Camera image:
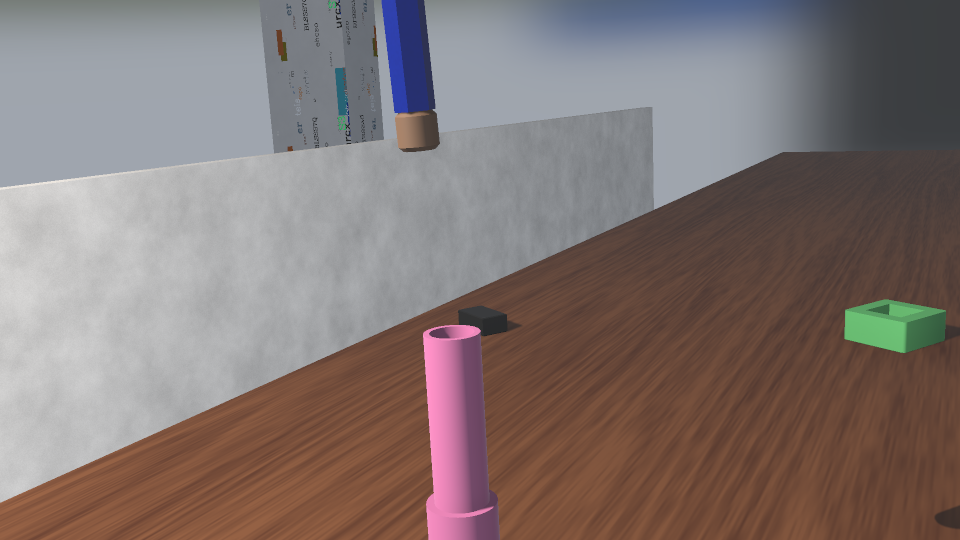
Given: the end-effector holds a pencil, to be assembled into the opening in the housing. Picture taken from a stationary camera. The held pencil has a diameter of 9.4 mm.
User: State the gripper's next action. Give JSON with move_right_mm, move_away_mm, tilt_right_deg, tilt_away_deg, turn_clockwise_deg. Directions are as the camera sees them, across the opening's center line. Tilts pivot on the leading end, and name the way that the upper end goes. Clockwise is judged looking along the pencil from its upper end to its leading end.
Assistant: {"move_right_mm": 4.7, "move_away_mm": -2.0, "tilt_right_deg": 3, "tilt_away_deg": 1, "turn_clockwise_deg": 0}
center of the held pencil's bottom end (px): (419, 150)
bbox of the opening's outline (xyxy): [429, 326, 474, 338]
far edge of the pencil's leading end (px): (419, 148)
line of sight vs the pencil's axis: 85°
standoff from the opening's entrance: 42 mm
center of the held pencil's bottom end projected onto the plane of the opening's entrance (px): (431, 331)
